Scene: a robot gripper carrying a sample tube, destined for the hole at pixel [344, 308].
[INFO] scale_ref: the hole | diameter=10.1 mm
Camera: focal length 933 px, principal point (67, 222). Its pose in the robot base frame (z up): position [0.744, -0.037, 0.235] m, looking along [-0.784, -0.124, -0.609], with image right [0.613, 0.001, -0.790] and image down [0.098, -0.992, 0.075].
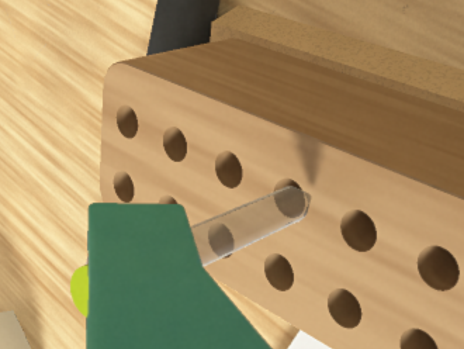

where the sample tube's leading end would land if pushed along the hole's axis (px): (314, 194)
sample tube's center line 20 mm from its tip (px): (264, 216)
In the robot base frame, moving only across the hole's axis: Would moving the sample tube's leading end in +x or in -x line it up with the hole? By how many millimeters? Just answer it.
+x, 6 mm
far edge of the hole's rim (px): (329, 313)
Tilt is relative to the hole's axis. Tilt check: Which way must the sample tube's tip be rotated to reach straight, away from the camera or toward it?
The tip must be rotated 13° toward the camera.
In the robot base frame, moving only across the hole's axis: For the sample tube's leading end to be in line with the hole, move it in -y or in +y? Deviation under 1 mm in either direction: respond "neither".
-y
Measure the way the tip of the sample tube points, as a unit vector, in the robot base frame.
[-0.18, 0.14, -0.97]
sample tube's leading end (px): (307, 197)
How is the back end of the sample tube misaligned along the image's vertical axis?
Tilted down
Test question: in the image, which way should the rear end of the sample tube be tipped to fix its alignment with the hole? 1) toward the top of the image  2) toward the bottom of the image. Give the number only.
1
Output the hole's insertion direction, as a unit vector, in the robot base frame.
[0.05, 0.18, -0.98]
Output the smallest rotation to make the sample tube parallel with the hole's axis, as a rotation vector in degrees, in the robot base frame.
[2, -13, -2]
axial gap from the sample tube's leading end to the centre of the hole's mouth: 2 mm
